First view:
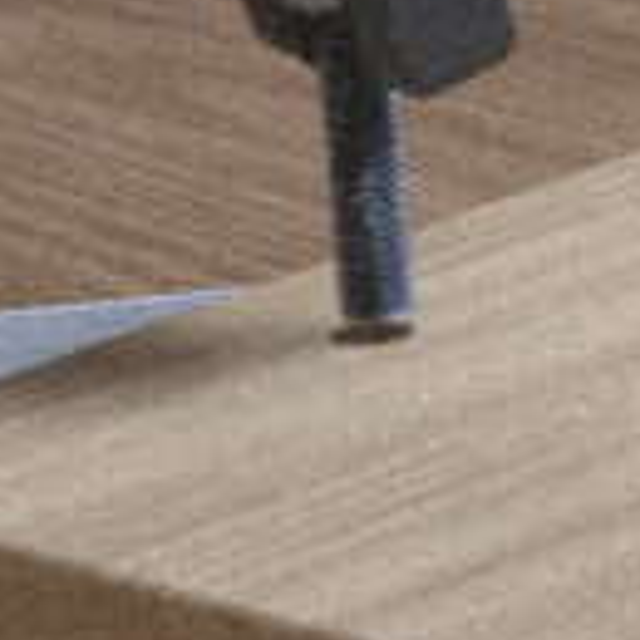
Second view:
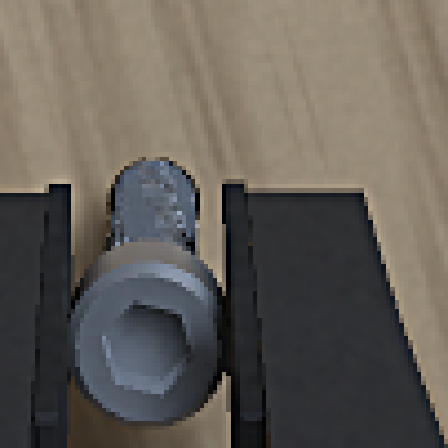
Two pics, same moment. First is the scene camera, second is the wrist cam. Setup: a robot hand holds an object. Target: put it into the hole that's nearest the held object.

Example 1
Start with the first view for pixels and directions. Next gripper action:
It's lined up and straight, so guide it straight in.

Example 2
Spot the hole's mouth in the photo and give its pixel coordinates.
(372, 334)

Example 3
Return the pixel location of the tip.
(377, 314)

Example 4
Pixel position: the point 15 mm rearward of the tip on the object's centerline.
(356, 76)

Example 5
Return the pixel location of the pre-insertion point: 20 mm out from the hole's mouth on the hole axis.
(339, 17)

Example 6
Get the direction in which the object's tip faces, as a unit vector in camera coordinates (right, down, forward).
[0.09, 0.97, 0.23]

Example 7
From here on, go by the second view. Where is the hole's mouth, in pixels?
(154, 205)

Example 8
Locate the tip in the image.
(153, 201)

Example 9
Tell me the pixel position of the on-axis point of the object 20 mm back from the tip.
(148, 320)

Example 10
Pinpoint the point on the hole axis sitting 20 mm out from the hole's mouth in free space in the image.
(156, 332)

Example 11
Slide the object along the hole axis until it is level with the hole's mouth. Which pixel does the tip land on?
(153, 195)

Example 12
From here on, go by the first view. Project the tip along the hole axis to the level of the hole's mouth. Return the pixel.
(379, 332)
